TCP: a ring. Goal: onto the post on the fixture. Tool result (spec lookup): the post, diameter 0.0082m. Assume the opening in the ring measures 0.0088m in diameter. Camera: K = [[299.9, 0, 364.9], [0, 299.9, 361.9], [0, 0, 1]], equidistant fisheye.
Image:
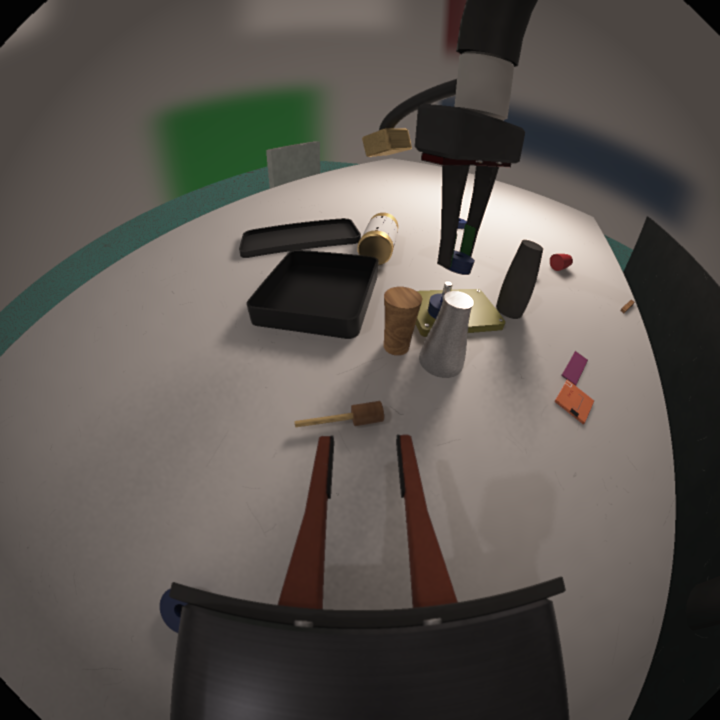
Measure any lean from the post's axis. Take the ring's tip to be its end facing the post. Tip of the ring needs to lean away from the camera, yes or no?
Yes
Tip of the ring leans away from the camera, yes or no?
No
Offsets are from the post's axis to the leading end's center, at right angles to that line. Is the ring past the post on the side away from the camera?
Yes
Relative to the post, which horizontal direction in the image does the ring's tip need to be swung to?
Right
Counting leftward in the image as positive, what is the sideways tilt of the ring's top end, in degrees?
-5°
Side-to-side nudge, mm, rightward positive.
-3.2 mm
